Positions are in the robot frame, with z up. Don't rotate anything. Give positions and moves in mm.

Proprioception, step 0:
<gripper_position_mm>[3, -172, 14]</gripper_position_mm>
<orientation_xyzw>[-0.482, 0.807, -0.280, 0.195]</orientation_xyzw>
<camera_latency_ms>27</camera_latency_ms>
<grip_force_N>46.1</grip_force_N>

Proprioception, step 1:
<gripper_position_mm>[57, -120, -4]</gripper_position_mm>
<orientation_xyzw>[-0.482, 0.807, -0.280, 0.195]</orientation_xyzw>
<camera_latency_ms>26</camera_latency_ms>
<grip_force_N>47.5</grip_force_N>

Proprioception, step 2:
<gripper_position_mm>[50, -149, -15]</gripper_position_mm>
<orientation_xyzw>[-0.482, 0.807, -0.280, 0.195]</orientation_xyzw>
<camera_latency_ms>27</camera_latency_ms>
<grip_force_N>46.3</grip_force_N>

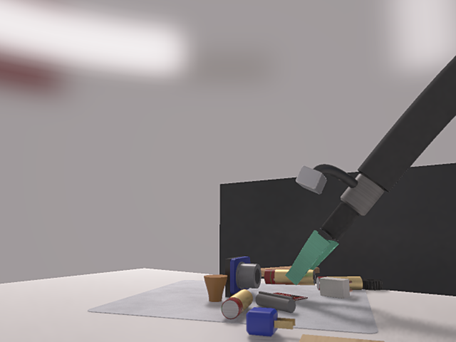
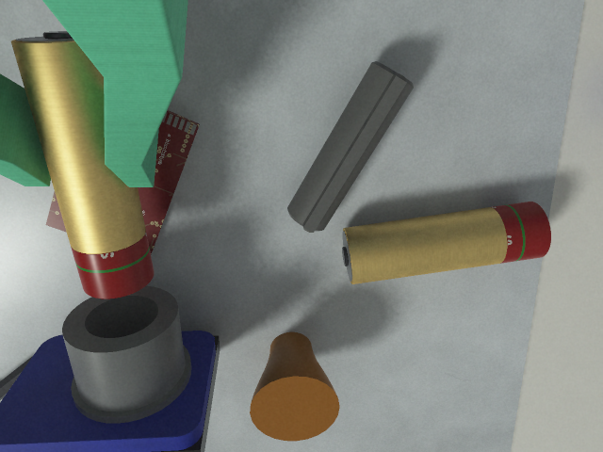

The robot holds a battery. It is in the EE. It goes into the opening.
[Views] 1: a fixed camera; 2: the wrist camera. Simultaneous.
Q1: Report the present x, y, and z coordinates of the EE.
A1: [50, -149, -15]
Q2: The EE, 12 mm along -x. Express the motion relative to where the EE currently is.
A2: [-12, 0, 0]
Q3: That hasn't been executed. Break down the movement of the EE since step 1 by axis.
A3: [-7, -29, -11]
